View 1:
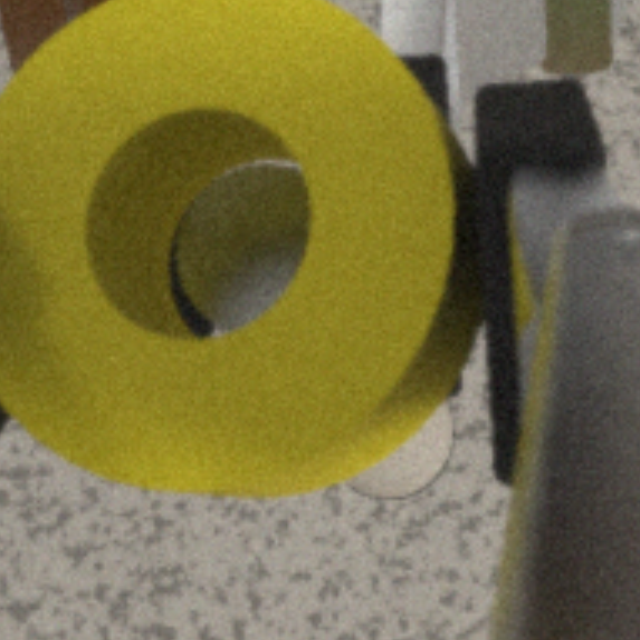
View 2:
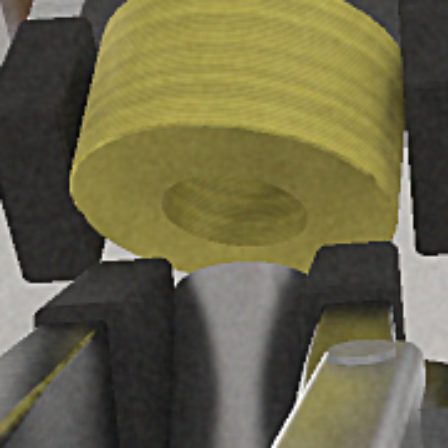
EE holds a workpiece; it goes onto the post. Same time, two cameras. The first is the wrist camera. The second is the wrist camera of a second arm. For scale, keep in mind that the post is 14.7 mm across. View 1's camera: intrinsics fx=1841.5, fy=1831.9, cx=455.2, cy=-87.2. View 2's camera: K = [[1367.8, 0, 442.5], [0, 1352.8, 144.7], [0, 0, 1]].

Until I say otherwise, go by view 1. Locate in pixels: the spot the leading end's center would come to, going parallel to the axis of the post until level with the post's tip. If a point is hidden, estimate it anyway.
(284, 286)
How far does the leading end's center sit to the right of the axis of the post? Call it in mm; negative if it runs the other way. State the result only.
1.9
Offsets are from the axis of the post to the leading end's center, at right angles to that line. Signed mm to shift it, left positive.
1.9 mm
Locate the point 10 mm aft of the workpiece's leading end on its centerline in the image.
(232, 241)
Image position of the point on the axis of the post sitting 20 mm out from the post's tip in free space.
(227, 196)
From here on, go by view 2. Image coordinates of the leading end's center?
(235, 212)
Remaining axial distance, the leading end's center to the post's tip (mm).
11.2 mm
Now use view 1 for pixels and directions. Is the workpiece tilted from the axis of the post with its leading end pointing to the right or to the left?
Right
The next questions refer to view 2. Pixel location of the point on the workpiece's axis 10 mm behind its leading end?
(246, 135)
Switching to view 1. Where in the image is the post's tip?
(263, 248)
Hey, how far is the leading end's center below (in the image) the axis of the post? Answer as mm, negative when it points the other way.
3.2
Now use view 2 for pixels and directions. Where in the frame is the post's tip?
(246, 292)
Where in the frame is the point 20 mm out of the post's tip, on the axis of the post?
(247, 127)
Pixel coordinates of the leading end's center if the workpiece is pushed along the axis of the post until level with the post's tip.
(234, 306)
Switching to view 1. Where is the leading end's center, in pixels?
(267, 261)
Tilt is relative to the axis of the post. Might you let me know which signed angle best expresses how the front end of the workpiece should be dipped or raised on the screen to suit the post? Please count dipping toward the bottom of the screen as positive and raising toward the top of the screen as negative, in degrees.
+2°
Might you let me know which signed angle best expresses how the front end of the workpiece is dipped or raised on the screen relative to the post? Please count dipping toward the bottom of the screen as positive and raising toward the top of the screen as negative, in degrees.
-2°
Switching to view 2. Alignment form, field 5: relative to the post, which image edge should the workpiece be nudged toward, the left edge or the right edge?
Right edge
